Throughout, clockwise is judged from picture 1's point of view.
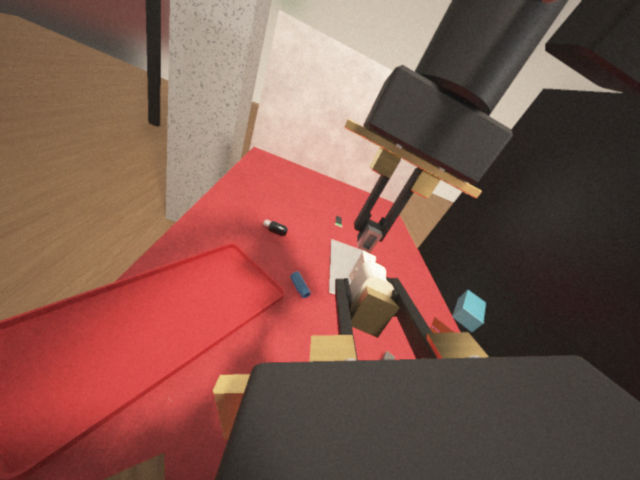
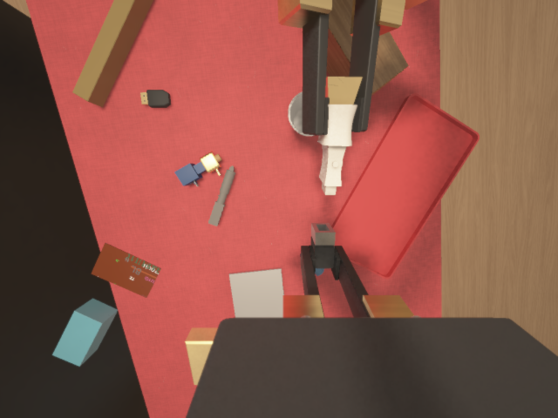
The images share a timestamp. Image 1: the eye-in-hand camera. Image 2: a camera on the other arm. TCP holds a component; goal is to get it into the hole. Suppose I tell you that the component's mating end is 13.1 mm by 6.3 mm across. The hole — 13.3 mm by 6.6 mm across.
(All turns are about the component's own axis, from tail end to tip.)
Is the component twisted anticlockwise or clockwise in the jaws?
clockwise
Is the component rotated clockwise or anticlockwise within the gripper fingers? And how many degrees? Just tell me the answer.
clockwise, 27 deg
